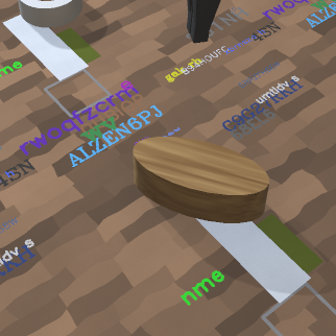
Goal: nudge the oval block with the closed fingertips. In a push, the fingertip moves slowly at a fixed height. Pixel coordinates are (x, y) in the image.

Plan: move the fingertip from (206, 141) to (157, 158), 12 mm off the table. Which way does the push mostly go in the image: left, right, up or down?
left

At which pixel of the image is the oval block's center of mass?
(198, 179)

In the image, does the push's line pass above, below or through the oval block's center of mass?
Above it

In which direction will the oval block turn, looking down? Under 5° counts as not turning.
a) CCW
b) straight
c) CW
a
